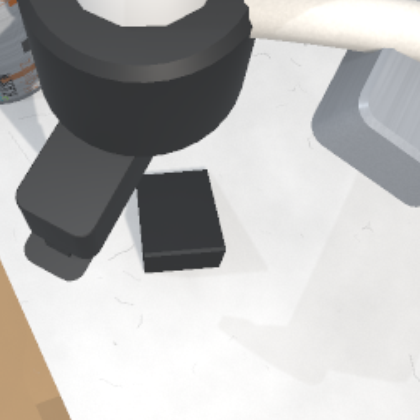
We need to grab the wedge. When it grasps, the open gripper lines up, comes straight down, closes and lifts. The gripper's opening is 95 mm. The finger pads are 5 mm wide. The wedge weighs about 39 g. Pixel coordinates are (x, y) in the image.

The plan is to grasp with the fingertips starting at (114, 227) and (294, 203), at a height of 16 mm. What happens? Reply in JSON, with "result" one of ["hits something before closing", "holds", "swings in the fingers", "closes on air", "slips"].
{"result": "holds"}
